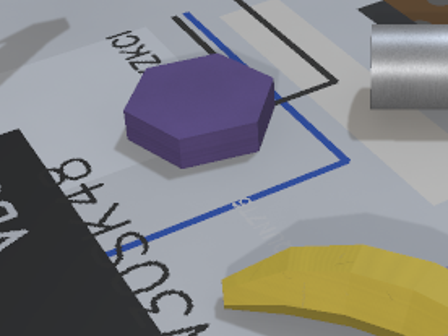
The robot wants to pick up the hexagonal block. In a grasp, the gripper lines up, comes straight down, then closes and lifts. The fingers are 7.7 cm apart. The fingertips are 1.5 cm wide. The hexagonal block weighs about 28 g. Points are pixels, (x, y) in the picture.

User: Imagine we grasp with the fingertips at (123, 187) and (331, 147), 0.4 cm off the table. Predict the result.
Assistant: The fingers miss it, and close on air.
